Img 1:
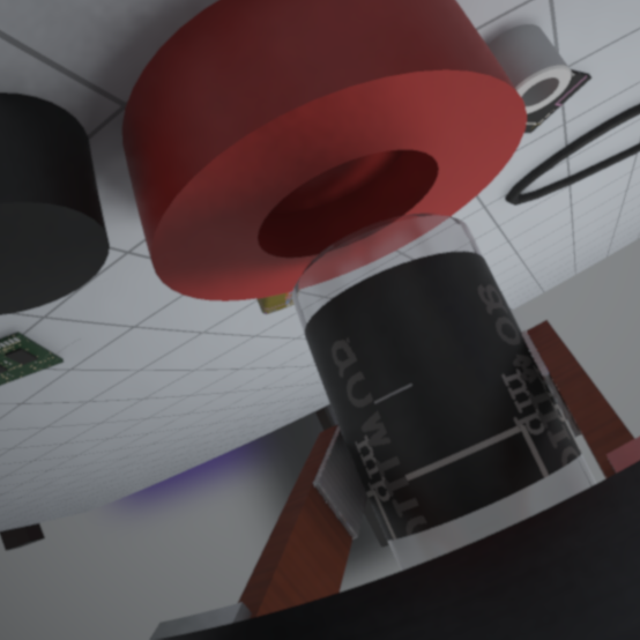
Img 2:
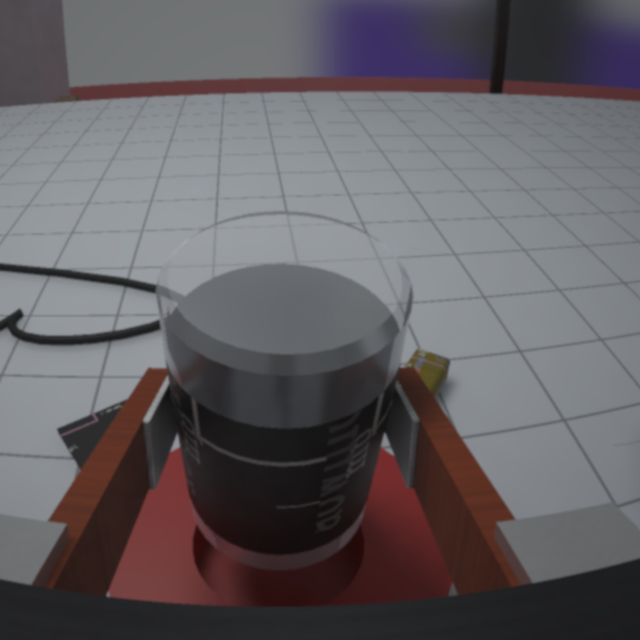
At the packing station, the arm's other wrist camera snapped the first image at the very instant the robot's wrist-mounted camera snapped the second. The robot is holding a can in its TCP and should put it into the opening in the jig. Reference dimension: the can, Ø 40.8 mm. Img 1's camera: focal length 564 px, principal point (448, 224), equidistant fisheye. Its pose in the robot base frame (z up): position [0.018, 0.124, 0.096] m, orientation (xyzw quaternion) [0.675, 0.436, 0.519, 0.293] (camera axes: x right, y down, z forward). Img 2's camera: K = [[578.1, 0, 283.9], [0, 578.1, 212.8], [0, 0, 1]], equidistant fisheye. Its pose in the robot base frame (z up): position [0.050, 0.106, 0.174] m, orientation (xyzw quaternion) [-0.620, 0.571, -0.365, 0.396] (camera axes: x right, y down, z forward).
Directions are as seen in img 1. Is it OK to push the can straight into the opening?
No. Tilt the can's tail end 2 deg right and 6 deg away from the camera, pivoting on its leading end. Shift the can 1 mm left and 5 mm toward the camera. Then slide it straight in.
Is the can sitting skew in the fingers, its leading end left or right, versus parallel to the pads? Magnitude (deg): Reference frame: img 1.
Right, 1 deg
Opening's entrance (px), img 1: (350, 208)
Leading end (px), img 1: (379, 262)
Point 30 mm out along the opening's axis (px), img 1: (410, 335)
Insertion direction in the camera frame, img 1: [-0.44, -0.85, 0.29]
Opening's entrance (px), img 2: (278, 541)
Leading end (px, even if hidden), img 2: (278, 496)
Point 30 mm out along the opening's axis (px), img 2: (277, 465)
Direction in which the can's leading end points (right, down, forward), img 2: [-0.02, 0.86, 0.52]
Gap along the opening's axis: 12 mm
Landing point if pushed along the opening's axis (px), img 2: (278, 524)
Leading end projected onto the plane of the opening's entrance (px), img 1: (358, 215)
